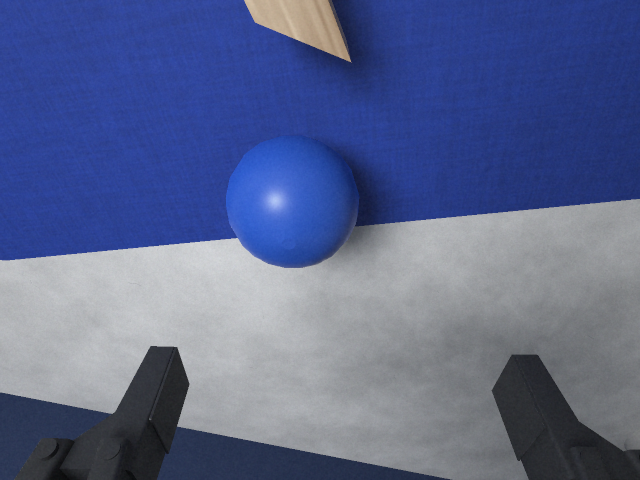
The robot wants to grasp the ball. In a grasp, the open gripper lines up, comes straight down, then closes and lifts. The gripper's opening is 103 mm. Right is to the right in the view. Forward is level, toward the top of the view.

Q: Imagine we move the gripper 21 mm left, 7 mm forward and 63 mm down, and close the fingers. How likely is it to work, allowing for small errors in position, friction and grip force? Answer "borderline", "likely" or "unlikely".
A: unlikely

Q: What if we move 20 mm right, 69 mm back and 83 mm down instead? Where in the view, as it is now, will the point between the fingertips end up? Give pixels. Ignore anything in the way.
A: (366, 313)

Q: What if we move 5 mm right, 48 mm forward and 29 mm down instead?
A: (362, 194)
